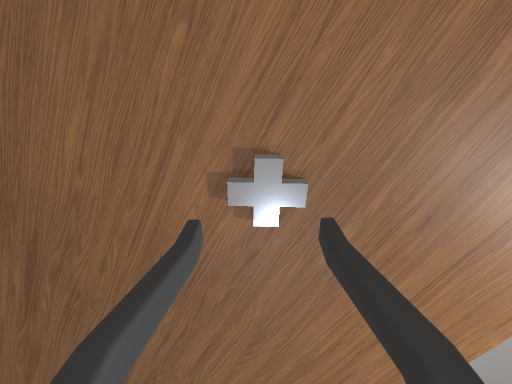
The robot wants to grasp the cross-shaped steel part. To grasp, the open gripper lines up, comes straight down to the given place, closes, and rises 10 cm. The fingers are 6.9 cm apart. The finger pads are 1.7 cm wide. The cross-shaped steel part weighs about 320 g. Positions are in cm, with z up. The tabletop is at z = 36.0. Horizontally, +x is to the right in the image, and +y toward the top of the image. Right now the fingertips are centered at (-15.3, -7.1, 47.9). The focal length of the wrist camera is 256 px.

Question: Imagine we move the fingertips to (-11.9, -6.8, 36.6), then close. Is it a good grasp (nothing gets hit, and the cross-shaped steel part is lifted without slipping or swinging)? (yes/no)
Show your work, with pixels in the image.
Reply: Open fingertips: (258, 158) and (329, 157)
Their height above the table: 0.6 cm
Way in: a finger hits the cross-shaped steel part at (257, 168).
Answer: no

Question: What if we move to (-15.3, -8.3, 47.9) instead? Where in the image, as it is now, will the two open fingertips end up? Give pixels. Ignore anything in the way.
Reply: (204, 248) and (316, 246)

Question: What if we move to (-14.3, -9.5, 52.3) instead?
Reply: (211, 326) and (353, 324)

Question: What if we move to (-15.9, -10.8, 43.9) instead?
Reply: (208, 238) and (295, 237)

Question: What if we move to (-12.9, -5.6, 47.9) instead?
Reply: (242, 210) and (365, 208)

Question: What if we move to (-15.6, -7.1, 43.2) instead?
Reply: (210, 192) and (301, 191)

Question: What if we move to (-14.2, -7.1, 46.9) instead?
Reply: (223, 221) and (334, 219)

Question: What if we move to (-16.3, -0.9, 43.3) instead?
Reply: (191, 109) and (300, 107)

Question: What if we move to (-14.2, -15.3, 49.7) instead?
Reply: (226, 343) and (327, 342)
